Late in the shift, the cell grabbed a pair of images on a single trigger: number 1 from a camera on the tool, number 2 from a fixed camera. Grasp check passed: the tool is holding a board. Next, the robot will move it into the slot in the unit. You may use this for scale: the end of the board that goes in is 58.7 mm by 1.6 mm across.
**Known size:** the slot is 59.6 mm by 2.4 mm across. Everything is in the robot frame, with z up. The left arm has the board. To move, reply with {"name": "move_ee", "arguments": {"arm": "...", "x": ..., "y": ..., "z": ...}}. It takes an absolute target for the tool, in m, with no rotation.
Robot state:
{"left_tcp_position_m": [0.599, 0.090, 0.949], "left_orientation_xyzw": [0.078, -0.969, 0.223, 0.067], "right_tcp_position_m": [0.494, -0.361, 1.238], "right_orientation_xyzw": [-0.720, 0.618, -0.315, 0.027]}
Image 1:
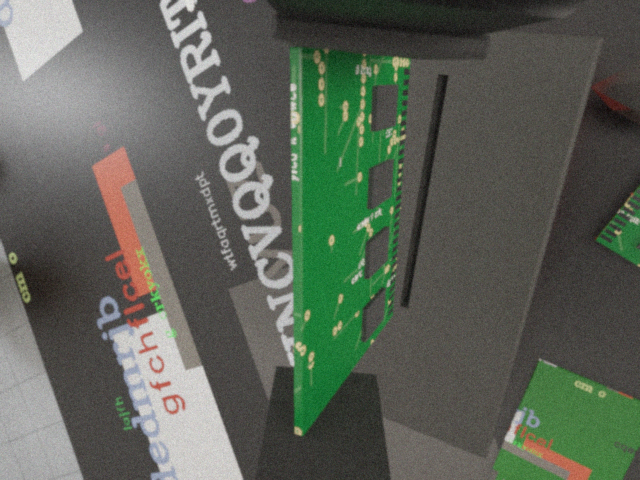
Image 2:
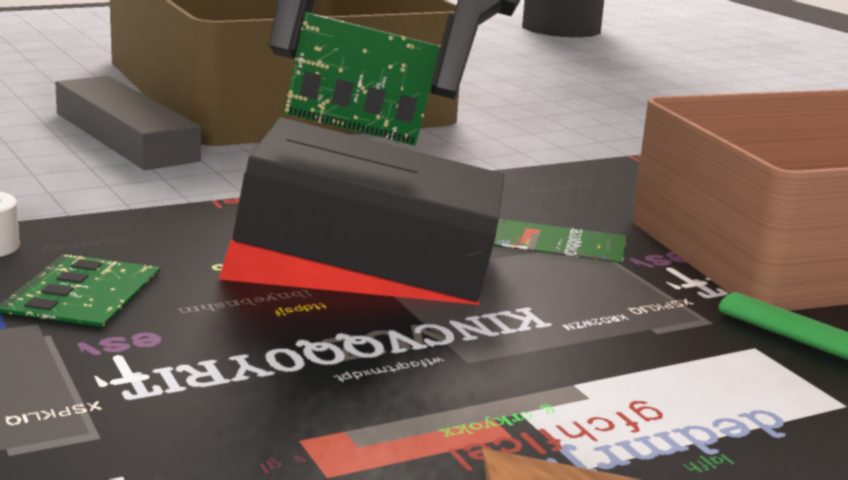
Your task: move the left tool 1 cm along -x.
{"name": "move_ee", "arguments": {"arm": "left", "x": 0.589, "y": 0.090, "z": 0.949}}
